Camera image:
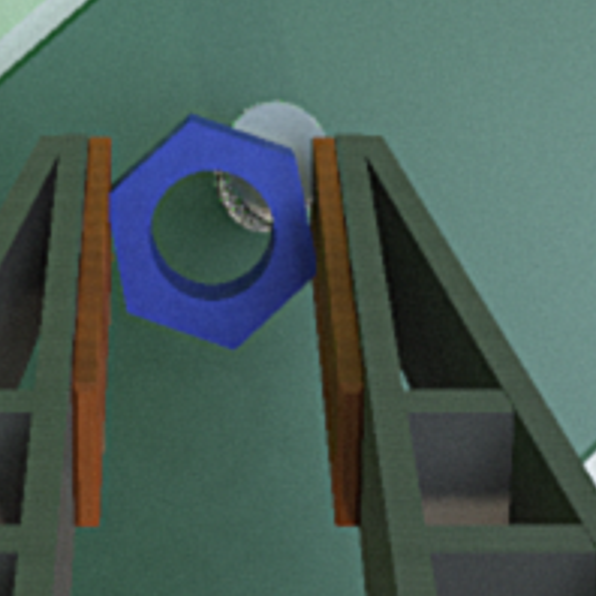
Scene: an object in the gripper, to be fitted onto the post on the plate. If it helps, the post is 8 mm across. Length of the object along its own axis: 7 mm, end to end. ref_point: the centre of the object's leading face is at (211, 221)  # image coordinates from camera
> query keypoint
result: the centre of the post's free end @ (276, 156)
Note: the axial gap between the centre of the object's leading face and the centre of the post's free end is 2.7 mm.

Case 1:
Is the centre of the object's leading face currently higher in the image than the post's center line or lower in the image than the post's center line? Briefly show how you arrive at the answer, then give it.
Leading end at (211, 221), post at (276, 156)
Gap along the axis ≈ 2.7 mm
Pushed straight on, it lands at (211, 223)
Its miss has a component of 66.6 px toward the bottom of the picture
Scale that way ≈ 14.79 px/mm
Offset = 66.6 / 14.79 = 4.5 mm
Final answer: Lower

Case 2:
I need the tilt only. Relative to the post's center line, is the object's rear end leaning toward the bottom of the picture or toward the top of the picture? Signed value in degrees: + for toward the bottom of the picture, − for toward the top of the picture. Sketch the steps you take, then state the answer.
Leading end at (211, 221)
10 mm back along its center line: (212, 241)
If it were straight, that would be at (213, 212)
The difference has a component of 29.7 px toward the bottom of the picture
At about 16.2 px/mm, that's 29.7 / 16.2 = 1.8 mm
Its rear end leans asin(1.8 / 10) = 10° that way, so its leading end points toward the top of the picture
Final answer: 10
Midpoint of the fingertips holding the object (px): (211, 197)
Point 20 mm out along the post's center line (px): (289, 129)
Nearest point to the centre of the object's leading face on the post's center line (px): (277, 153)
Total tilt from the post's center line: 11°
